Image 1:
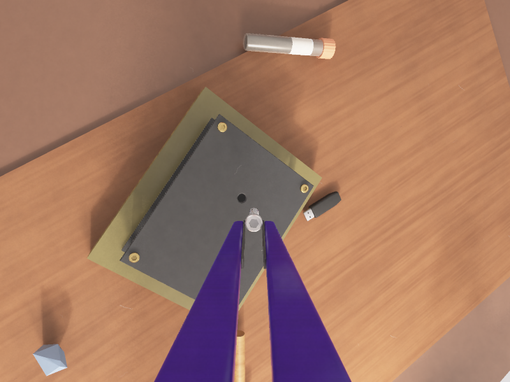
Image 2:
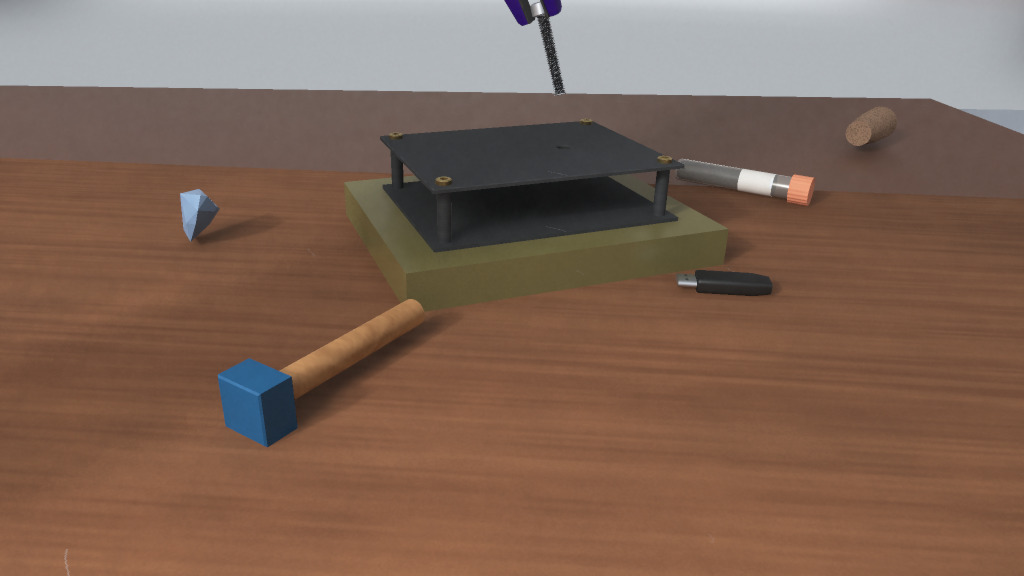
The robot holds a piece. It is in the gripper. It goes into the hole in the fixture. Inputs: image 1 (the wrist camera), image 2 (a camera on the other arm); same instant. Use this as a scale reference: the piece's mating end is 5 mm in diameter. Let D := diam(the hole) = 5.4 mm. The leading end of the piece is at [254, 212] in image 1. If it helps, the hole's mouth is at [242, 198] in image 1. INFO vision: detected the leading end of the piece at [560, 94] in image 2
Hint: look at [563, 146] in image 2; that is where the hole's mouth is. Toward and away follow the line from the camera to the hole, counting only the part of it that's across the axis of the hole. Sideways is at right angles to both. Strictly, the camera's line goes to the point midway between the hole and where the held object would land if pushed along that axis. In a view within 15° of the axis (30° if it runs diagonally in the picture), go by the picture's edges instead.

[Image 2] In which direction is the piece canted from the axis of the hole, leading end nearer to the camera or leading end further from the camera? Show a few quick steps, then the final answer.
If it were straight, the piece would be seen about 79° from end-on
It's seen about 90° from end-on
Its rear end leans 90 - 79 = 11° further from the camera, so its leading end points nearer to the camera
Answer: nearer

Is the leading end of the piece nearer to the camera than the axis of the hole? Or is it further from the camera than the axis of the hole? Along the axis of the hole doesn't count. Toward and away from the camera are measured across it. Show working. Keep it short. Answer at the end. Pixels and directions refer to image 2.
Image 2: leading end at [560, 94], hole at [563, 146]
Image 1: leading end at [254, 212], hole at [242, 198]
Let g be the gap along the axis, d the offset away from image 2's camera, and s the offset to the right in image 2
s ≈ -2.3 mm
In image 2 it looks 19.8 mm out along the axis: 0.97 g + 0.25 d = 19.8
In image 1 it looks 9.1 mm out along the axis: 0.32 g - 0.76 d + 0.57 s = 9.1
Solving: g = 21.6 mm, d = -4.6 mm
Answer: nearer

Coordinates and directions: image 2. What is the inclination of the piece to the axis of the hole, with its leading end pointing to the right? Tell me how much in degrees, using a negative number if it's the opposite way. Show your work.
Leading end at [560, 94]
30 mm back along its center line: [542, 15]
If it were straight, that would be at [564, 13]
The difference has a component of 21.9 px to the left
At about 2.66 px/mm, that's 21.9 / 2.66 = 8.2 mm
Its rear end leans asin(8.2 / 30) = 16° that way, so its leading end points to the right
Answer: +16

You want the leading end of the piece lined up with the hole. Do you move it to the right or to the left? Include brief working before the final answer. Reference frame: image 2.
Leading end at [560, 94], hole at [563, 146]
Gap along the axis ≈ 21.7 mm
Pushed straight in, it lands at [557, 149]
Its miss has a component of 5.7 px to the left
Scale that way ≈ 2.49 px/mm
Offset = 5.7 / 2.49 = 2.3 mm
Answer: right
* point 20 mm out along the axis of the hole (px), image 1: [252, 202]
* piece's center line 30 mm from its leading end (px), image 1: [253, 221]
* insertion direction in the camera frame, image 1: [-0.33, -0.10, 0.94]
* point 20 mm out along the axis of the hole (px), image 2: [566, 97]
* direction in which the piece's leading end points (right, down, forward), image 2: [0.24, 0.95, 0.21]
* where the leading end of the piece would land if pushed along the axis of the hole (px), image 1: [242, 206]

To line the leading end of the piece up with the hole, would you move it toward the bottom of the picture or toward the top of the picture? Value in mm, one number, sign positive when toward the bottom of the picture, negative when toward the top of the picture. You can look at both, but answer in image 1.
-4.6
